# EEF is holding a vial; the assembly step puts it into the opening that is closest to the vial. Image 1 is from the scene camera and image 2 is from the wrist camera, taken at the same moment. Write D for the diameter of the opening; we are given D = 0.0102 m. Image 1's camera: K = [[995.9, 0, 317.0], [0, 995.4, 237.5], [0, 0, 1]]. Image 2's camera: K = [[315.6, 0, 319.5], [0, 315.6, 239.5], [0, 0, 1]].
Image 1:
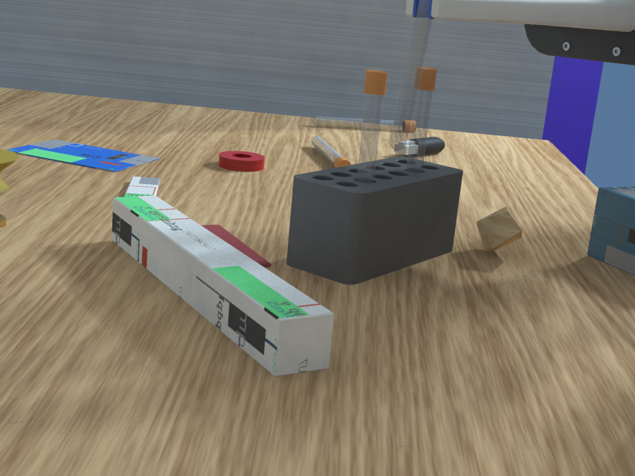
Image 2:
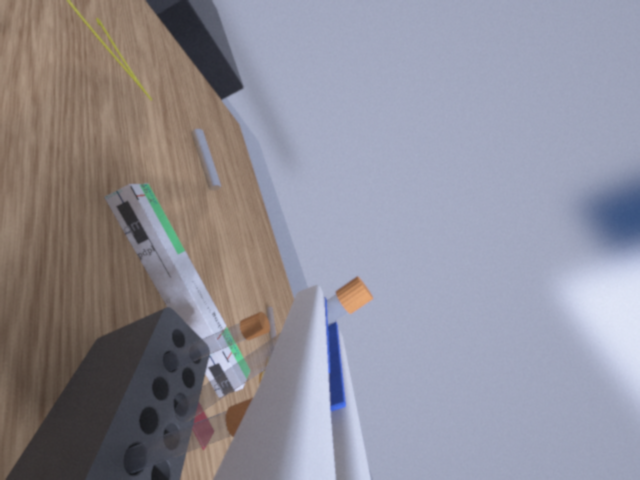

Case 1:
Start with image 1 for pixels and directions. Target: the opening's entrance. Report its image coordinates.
(398, 173)
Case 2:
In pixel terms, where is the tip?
(396, 149)
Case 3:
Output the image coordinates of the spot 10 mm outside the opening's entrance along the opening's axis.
(401, 153)
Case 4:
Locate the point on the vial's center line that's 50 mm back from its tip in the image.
(417, 52)
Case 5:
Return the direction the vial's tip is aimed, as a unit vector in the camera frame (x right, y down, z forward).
[-0.16, 0.88, 0.45]
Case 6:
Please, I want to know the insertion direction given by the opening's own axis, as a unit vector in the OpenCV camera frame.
[-0.09, 0.96, 0.27]
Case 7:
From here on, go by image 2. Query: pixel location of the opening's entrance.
(149, 419)
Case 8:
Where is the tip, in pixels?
(178, 415)
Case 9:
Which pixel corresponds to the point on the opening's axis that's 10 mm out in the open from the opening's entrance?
(170, 411)
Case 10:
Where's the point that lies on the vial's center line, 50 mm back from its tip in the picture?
(274, 349)
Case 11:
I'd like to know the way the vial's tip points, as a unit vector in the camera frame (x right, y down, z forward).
[-0.80, 0.58, 0.12]
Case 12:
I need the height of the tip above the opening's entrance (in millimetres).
11.4 mm
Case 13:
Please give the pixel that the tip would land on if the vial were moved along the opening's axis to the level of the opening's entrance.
(155, 424)
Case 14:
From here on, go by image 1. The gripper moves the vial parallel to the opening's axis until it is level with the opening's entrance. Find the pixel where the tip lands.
(393, 172)
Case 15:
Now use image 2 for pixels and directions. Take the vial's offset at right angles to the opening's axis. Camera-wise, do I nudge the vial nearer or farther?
nearer
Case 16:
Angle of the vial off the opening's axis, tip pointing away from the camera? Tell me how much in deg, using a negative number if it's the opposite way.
+3.9
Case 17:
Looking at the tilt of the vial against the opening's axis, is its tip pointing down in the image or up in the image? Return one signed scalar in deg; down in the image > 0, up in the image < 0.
+11.2
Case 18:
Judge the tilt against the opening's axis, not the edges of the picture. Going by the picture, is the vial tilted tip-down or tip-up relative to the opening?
tip-down
